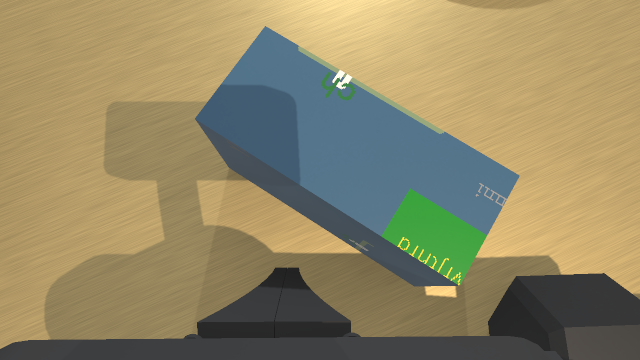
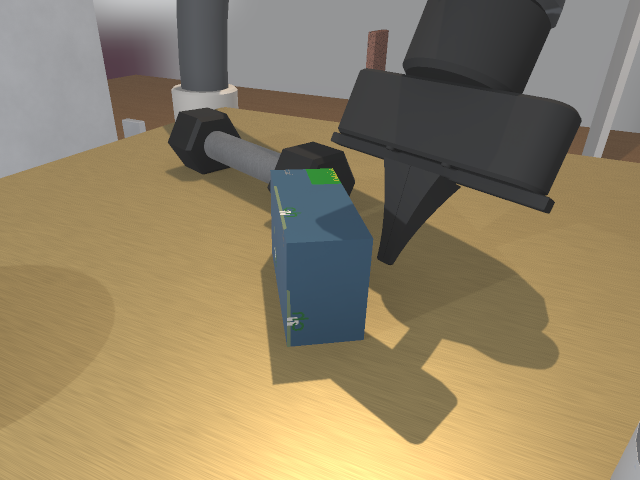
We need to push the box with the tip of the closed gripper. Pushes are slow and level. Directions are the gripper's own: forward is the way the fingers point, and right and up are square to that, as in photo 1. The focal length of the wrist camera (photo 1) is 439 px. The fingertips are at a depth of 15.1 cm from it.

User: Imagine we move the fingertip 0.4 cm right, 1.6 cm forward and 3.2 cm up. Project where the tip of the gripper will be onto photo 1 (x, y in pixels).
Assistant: (300, 171)

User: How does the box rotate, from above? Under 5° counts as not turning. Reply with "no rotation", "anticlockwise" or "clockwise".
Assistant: clockwise
